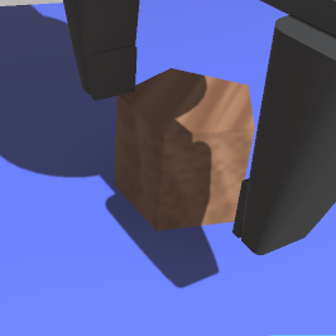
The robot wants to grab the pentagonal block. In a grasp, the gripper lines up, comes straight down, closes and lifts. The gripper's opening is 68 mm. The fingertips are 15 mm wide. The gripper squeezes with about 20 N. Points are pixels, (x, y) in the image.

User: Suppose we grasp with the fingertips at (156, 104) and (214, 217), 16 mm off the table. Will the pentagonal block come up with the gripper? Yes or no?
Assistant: Yes
